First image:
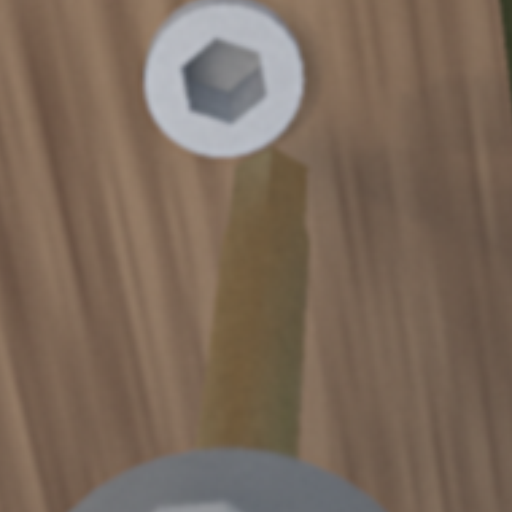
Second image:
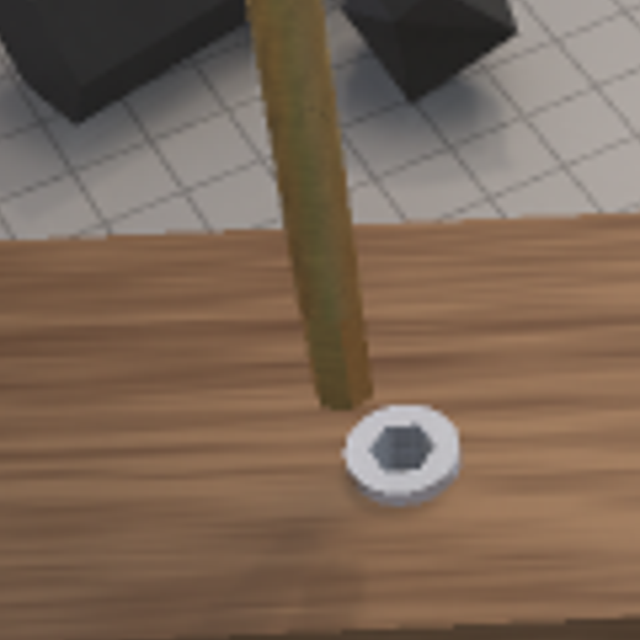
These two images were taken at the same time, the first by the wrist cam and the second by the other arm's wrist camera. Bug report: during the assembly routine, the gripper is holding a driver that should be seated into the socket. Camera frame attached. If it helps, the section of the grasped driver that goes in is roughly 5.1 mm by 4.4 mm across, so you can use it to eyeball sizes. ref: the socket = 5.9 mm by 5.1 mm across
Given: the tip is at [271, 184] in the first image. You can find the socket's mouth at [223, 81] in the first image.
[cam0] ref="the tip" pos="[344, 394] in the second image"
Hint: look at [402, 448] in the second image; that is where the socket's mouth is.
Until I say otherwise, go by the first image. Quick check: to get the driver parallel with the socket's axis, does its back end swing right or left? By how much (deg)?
right, 4 degrees

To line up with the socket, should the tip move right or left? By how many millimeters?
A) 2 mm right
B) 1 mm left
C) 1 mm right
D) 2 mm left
D

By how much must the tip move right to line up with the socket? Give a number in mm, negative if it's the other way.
-2

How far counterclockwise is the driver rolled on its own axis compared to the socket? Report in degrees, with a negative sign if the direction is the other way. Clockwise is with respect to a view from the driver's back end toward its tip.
-11

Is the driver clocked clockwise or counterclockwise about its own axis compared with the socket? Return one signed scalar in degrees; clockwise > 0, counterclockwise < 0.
11

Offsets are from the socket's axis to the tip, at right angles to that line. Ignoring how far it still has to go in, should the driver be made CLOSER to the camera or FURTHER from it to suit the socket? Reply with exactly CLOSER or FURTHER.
CLOSER

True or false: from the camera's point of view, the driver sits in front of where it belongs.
False

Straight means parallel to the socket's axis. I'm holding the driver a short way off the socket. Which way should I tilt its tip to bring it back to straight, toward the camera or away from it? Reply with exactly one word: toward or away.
toward
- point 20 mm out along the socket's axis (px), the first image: [236, 205]
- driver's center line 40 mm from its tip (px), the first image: [245, 474]
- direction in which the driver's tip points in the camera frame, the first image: [0.06, -0.52, 0.85]
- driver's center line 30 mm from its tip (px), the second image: [296, 82]
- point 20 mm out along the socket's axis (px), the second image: [367, 282]
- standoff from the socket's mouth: 10 mm
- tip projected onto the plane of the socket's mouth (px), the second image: [361, 467]
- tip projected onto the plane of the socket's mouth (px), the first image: [264, 127]

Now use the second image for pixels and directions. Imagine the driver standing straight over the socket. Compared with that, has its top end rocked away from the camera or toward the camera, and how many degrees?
Away from the camera, 4 degrees.

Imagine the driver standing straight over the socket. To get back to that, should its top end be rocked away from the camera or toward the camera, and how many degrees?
Toward the camera, 4 degrees.

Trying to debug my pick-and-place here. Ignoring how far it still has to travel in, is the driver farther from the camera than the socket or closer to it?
Closer

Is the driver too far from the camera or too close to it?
Too close to the camera, by 1 mm.
